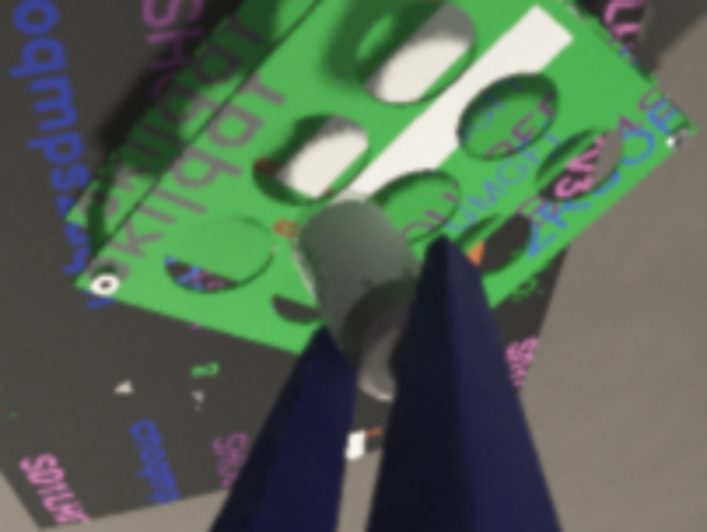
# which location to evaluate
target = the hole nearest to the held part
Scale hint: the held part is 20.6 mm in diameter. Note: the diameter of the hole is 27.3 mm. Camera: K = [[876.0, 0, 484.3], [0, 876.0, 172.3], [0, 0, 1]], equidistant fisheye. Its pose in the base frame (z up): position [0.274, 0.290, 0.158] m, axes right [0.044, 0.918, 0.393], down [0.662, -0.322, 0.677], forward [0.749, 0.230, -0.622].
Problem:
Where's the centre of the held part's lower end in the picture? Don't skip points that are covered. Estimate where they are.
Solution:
[335, 230]
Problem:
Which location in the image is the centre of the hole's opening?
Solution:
[311, 161]
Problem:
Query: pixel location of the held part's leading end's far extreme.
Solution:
[348, 260]
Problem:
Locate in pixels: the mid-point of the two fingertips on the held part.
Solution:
[393, 297]
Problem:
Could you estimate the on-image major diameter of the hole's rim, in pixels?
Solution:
123 px
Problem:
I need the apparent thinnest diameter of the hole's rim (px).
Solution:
85 px
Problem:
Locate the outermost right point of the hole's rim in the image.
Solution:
[369, 139]
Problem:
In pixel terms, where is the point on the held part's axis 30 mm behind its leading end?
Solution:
[385, 311]
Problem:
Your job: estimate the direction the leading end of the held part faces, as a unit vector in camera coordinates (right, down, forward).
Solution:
[-0.43, -0.43, 0.79]
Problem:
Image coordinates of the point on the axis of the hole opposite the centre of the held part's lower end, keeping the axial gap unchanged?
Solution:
[339, 231]
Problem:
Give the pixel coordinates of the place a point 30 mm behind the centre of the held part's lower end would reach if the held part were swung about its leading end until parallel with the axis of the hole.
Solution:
[383, 347]
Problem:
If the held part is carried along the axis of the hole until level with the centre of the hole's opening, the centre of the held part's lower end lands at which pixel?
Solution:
[307, 159]
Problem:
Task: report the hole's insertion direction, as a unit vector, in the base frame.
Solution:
[0.00, 0.00, -1.00]
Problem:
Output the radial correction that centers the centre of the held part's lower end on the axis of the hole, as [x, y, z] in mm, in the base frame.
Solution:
[0.9, 0.8, 0.0]
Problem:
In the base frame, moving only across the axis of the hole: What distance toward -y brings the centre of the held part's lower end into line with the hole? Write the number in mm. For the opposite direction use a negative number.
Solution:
-0.8
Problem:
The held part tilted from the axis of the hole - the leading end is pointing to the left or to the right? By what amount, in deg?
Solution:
Left, 6°
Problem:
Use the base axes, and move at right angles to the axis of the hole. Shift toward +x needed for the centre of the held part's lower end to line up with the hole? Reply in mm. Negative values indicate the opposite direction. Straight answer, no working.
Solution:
+0.9
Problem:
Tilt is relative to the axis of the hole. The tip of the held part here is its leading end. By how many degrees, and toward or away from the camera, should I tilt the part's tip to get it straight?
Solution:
17 degrees, toward the camera.
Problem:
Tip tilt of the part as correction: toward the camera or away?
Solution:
As correction, the tip should be tilted 17° toward the camera.
